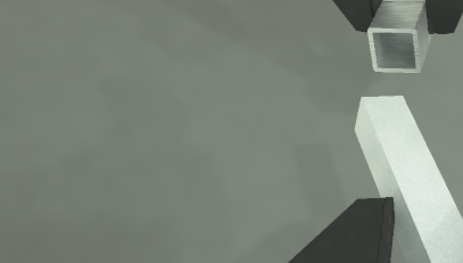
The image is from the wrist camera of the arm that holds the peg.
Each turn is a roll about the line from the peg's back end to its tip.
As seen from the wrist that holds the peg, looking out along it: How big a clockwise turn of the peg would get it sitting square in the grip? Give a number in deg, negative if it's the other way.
-19

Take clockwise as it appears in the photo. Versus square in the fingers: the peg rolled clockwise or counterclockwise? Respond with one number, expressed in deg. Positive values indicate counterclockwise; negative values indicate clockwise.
-19

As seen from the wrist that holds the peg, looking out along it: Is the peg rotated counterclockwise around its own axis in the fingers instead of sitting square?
No

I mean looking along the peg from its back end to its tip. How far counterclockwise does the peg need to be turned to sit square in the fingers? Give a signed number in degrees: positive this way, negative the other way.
19

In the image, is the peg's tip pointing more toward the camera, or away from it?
Away
